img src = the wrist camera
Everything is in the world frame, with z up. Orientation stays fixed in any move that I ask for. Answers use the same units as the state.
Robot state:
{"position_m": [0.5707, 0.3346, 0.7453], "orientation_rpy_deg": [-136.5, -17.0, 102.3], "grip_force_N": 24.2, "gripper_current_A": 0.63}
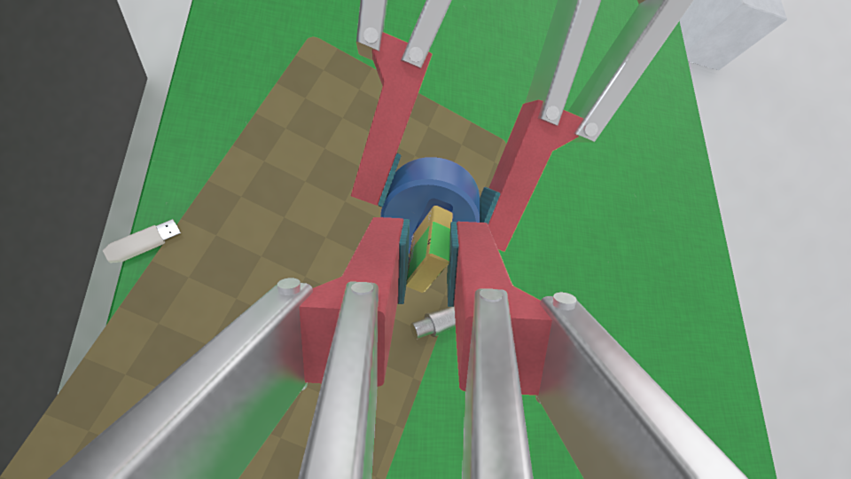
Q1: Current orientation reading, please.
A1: [-136.5, -17.0, 102.3]
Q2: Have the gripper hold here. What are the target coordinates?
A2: [0.5707, 0.3346, 0.7453]
